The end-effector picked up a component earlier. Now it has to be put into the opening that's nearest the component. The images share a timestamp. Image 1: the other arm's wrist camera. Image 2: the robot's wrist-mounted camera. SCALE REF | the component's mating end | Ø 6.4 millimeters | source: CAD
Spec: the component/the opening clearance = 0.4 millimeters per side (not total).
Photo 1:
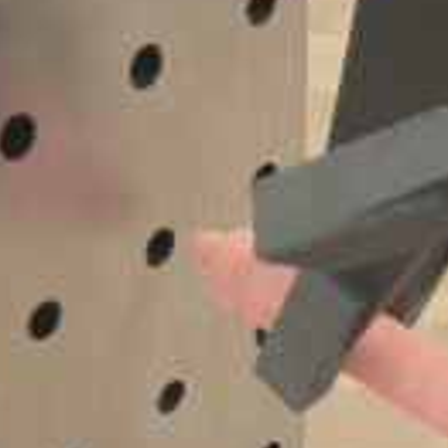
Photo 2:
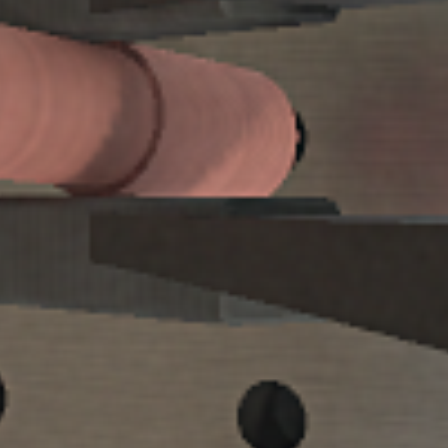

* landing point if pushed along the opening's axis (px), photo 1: (161, 224)
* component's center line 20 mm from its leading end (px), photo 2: (165, 128)
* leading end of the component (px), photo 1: (196, 243)
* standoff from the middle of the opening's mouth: 8.3 mm
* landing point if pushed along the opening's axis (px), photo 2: (312, 146)
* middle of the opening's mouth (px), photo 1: (159, 247)
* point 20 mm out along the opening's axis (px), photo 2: (169, 135)
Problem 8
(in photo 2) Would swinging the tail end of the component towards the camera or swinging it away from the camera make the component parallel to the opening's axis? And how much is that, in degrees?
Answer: 1° towards
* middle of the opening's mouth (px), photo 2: (271, 138)
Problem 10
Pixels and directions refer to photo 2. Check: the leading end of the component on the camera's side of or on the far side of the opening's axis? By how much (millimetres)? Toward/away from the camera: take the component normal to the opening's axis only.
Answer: 4.3 mm to the camera's side
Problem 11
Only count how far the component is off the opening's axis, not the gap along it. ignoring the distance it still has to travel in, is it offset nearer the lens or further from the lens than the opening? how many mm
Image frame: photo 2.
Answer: nearer the lens, 4.3 mm
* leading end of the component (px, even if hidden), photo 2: (274, 145)
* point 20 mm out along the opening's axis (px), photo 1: (246, 294)
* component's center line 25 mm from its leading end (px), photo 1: (304, 308)
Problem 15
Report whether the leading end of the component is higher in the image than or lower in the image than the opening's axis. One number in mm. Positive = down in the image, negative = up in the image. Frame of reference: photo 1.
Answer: -3.6
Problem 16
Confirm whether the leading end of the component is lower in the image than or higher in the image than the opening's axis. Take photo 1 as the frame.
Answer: higher
